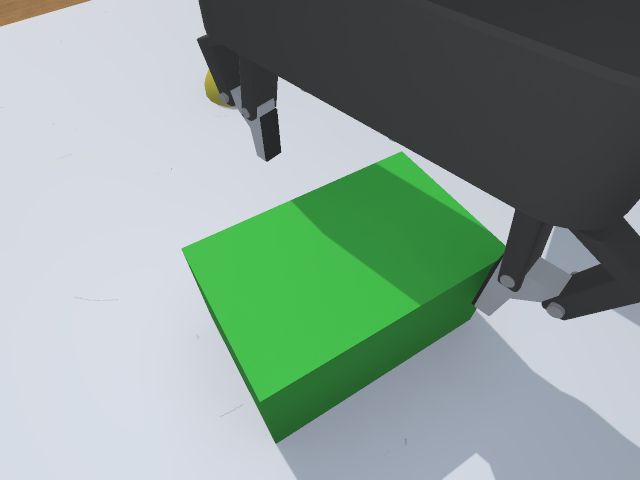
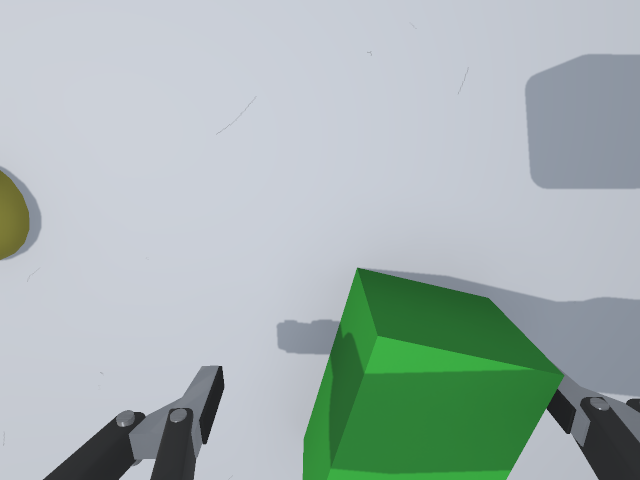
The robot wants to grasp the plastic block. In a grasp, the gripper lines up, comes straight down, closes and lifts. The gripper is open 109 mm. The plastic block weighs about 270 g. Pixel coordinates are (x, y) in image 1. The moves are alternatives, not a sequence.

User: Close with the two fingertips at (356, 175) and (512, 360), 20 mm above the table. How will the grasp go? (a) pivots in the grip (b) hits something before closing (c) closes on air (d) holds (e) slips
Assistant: d

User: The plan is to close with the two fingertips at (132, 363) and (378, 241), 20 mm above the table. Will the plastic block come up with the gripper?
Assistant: No.

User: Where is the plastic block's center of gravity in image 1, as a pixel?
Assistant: (342, 288)
